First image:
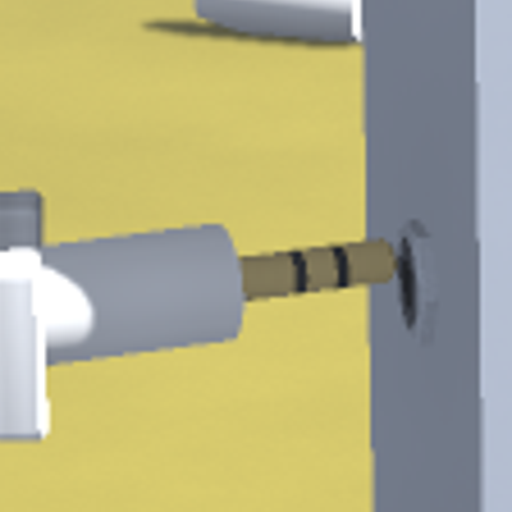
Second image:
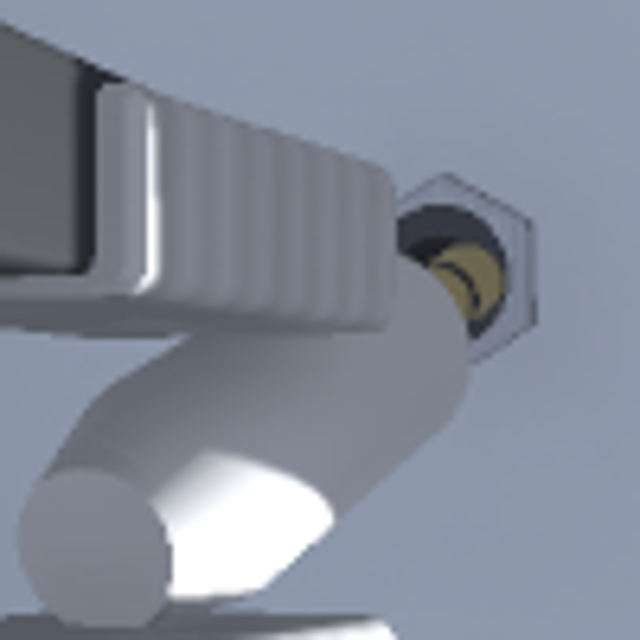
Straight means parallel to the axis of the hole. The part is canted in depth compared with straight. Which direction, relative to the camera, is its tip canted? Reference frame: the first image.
Away from the camera
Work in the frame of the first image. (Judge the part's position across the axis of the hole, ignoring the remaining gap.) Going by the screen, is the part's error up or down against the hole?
The error is up on the screen.
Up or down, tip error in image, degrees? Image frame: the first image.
Up 3.3°
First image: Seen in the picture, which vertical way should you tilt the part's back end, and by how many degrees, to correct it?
Up, 3.3°
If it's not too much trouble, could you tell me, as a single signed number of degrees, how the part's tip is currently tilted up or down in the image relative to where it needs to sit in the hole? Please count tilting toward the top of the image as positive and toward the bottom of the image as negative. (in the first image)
+3.3°
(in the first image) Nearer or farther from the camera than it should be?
nearer
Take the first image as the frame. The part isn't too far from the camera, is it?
No, it isn't.
